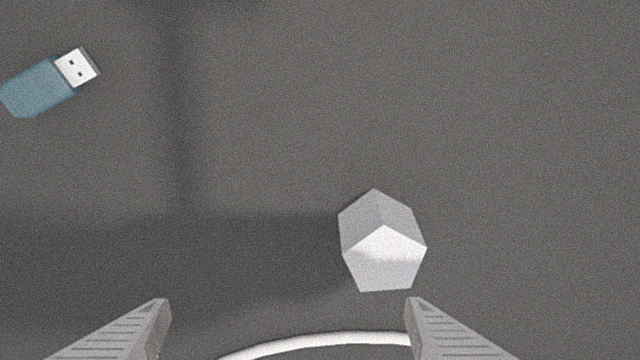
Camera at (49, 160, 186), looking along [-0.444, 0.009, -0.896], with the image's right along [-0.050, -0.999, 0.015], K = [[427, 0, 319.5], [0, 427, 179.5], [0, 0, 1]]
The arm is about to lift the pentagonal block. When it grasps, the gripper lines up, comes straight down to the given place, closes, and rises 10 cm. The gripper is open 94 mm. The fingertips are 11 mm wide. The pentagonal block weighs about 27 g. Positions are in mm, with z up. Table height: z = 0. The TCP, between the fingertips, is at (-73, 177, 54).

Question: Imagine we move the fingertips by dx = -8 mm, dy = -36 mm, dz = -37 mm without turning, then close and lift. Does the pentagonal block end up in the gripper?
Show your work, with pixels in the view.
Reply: Open fingertips: (271, 263) and (464, 262)
Their height above the table: 18 mm
Way in: clear.
The fingers overlap it by 16 mm from their tips.
Width at the pads: 27 mm
Once gripped, the pads press on it about 20° from head-on.
Weight: about 27 g
Center of mass: (379, 240), 13 mm horizontally from the middle of where it's gripped
The pads can hold that.
Answer: Yes

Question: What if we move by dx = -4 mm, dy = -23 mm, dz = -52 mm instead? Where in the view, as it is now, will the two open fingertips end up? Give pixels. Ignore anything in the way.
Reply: (246, 239) and (428, 238)

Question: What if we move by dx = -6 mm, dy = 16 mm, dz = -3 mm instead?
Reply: (136, 316) and (363, 315)
